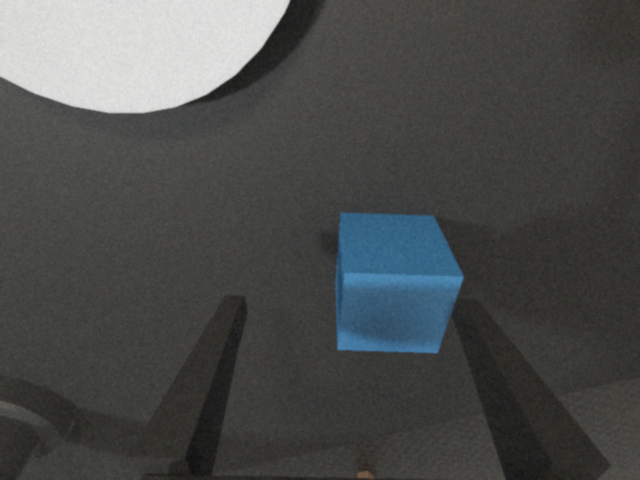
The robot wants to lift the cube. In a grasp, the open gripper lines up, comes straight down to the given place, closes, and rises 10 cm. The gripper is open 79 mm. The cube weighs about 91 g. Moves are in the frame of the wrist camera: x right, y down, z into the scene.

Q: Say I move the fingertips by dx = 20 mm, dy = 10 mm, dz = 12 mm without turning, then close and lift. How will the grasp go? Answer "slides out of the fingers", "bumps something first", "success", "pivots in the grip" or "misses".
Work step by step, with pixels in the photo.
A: Open fingertips: [301, 322] and [491, 324]
Their height above the table: 51 mm
Way in: clear.
Between the pads: nothing. They close 4 mm short of it.
Answer: misses

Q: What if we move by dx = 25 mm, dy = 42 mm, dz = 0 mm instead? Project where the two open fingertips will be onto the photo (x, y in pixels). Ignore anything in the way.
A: [312, 414] and [520, 417]

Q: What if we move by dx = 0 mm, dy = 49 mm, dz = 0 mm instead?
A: [246, 432] and [453, 436]

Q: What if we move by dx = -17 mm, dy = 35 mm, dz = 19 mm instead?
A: [217, 374] and [397, 377]

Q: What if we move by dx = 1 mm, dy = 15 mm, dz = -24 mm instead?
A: [233, 364] and [485, 368]

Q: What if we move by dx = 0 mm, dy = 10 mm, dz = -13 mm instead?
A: [238, 339] and [467, 342]

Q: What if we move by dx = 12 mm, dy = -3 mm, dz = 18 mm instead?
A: [282, 290] and [465, 292]

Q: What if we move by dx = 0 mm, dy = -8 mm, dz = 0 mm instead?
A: [246, 283] and [453, 286]

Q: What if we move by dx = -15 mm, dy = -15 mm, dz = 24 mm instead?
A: [224, 260] and [399, 262]
